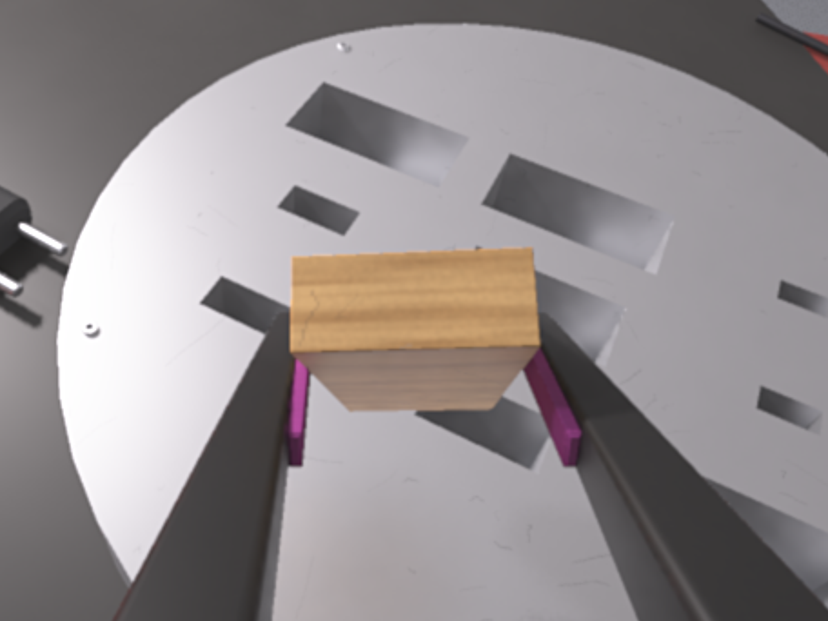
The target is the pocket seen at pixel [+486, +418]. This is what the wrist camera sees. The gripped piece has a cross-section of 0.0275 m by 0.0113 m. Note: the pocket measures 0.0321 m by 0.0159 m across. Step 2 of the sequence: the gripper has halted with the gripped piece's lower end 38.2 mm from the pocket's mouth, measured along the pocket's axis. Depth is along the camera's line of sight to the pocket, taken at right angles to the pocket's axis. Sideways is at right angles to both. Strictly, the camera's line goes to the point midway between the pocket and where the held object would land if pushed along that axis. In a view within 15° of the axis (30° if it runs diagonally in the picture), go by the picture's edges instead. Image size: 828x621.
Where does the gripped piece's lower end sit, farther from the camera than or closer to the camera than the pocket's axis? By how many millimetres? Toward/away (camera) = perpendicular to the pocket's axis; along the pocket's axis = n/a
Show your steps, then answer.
Leading end at (419,381), pocket at (486,418)
Gap along the axis ≈ 38.2 mm
Pushed straight in, it lands at (394,467)
Its miss has a component of 79.4 px closer to the camera
Scale that way ≈ 3.67 px/mm
Offset = 79.4 / 3.67 = 21.6 mm
Final answer: 21.6 mm closer
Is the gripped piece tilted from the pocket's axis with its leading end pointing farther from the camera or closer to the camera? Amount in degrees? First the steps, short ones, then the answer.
If it were straight, the gripped piece would be seen about 33° from end-on
It's seen about 8° from end-on
Its back end leans 33 - 8 = 25° closer to the camera, so its leading end points farther from the camera
Final answer: 25° farther
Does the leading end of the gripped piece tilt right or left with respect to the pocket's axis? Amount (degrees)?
0°
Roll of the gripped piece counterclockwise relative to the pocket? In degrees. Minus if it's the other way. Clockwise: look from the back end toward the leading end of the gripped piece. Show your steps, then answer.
Across its leading end, its midline runs from (349,383) to (490,379)
Matched to the pocket, that would run from (356,351) to (483,412)
So it's rolled about 27° counterclockwise
Final answer: 27
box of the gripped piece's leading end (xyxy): [349, 351, 491, 411]
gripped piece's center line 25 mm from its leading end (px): (417,361)
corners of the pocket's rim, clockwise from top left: (438,367), (557,421), (537,473), (414,414)
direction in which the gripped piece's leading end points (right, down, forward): [0.10, 0.26, 0.96]
